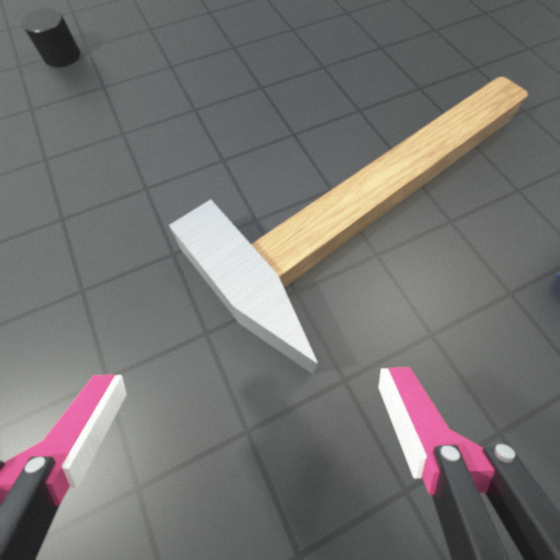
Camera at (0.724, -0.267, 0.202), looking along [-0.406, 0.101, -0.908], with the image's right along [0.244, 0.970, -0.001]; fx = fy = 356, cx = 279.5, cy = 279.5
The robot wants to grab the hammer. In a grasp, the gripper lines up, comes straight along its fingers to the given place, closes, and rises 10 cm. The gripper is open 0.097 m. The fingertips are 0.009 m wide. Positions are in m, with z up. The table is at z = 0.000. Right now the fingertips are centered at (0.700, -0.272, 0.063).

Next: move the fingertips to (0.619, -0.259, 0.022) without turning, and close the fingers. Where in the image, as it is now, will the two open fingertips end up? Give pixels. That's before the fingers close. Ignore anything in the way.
(165, 250) and (332, 246)

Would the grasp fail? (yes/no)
yes

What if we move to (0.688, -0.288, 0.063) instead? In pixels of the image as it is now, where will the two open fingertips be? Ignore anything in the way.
(79, 365) and (328, 358)

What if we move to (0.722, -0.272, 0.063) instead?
(128, 447) and (402, 439)

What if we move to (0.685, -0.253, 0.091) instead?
(144, 311) and (436, 304)

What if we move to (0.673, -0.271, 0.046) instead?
(137, 329) and (350, 324)
